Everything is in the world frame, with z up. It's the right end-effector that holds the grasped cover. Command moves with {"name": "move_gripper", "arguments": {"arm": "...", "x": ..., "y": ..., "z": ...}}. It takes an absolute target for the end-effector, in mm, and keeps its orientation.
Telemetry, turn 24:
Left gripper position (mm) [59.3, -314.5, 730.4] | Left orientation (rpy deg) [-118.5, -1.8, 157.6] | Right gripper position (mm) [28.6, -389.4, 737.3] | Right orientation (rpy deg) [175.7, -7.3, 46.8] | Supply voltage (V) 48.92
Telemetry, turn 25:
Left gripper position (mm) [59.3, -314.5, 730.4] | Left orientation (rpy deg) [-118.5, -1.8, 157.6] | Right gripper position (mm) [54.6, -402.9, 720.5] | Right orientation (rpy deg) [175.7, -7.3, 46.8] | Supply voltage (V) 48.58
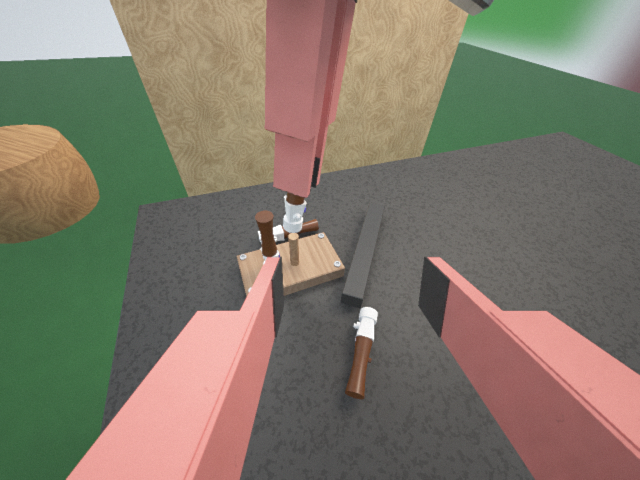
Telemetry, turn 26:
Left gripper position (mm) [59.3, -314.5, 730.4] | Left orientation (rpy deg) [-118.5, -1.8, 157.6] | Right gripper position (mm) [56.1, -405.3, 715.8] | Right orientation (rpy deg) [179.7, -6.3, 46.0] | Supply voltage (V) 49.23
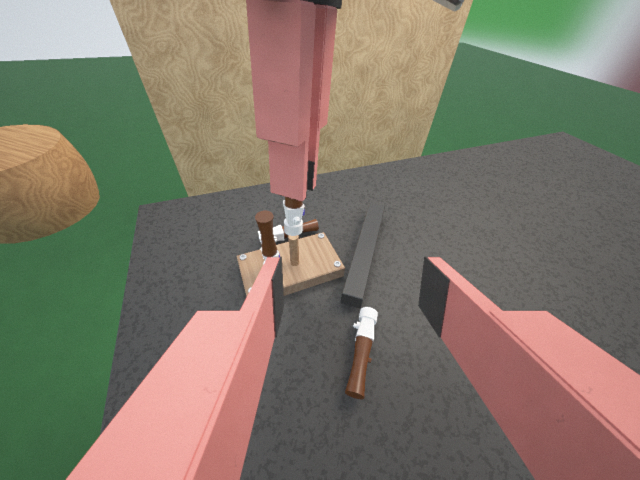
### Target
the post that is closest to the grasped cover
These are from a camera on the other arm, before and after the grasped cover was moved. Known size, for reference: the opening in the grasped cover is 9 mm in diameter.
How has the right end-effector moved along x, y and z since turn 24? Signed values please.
[27.5, -15.9, -21.5]
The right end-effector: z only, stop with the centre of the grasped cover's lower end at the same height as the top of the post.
{"name": "move_gripper", "arguments": {"arm": "right", "x": 56.1, "y": -405.3, "z": 703.1}}
